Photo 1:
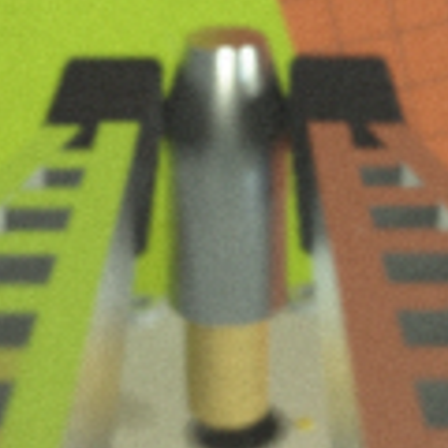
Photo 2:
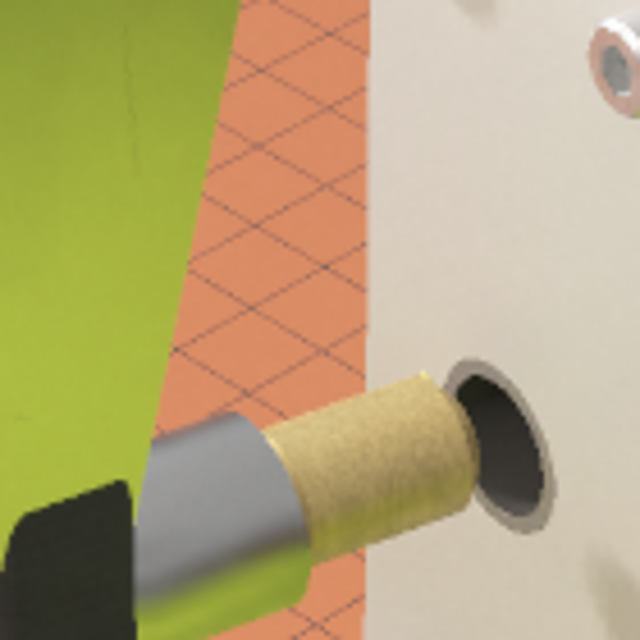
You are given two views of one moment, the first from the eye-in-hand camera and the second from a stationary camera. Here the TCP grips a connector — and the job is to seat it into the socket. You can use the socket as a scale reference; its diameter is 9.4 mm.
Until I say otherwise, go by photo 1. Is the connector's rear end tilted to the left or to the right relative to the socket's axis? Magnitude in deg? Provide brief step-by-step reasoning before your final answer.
Tip at (227, 412)
30 mm back along its center line: (226, 154)
If it were straight, that would be at (205, 155)
The difference has a component of 21.2 px to the right
At about 9.95 px/mm, that's 21.2 / 9.95 = 2.1 mm
Its rear end leans asin(2.1 / 30) = 4° that way, so its tip points to the left
Answer: right, 4 degrees
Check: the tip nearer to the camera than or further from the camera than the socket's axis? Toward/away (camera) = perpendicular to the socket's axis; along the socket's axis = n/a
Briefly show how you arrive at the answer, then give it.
Photo 1: tip at (227, 412), socket at (236, 429)
Photo 2: tip at (453, 437), socket at (498, 446)
Let g be the gap along the axis, d the offset away from photo 1's camera, and s the offset to the right in photo 1
s ≈ -0.8 mm
In photo 1 it looks 1.8 mm out along the axis: 0.83 g + 0.56 d = 1.8
In photo 2 it looks -1.6 mm across the axis (down is positive): 0.76 d - 0.65 s = -1.6
Solving: g = 4.1 mm, d = -2.8 mm
Answer: nearer
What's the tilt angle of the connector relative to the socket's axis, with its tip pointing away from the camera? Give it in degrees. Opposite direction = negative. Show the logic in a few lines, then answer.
Tip at (227, 412)
30 mm back along its center line: (226, 154)
If it were straight, that would be at (205, 155)
The difference has a component of 0.4 px nearer to the camera
At about 3.88 px/mm, that's 0.4 / 3.88 = 0.1 mm
Its rear end leans asin(0.1 / 30) = 0° that way
Answer: 0
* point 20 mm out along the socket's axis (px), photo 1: (222, 266)
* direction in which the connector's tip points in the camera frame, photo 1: [0.00, 0.95, 0.31]
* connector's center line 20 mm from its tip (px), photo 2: (171, 540)
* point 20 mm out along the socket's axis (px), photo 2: (233, 560)
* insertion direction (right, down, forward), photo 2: [0.83, -0.36, 0.43]
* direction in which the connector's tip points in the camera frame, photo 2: [0.86, -0.32, 0.39]
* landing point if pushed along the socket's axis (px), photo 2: (506, 415)
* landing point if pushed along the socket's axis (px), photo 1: (230, 445)
